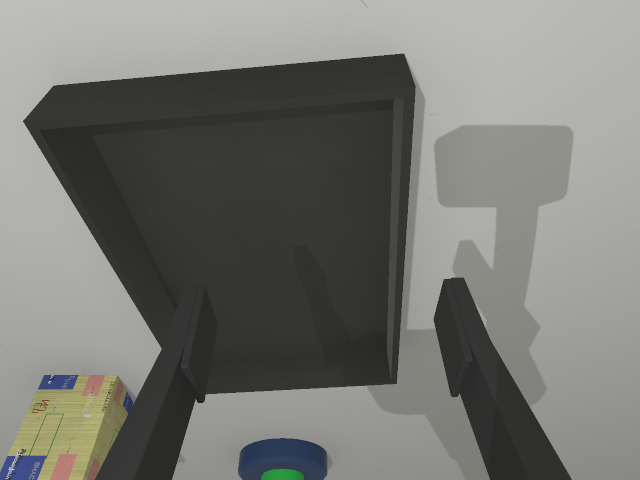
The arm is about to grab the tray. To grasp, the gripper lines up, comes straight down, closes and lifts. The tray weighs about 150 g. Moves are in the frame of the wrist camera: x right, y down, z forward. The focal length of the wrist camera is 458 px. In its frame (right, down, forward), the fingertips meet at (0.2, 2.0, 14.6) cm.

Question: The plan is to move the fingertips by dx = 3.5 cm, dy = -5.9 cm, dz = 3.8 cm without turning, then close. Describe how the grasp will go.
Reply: It's held firmly, and lifts cleanly.

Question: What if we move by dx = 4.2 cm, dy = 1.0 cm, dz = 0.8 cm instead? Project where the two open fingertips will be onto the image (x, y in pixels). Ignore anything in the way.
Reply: (342, 332) and (557, 327)

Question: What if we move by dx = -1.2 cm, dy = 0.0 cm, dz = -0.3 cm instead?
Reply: (171, 306) and (401, 300)

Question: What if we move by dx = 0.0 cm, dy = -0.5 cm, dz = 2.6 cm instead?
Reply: (228, 282) and (419, 278)
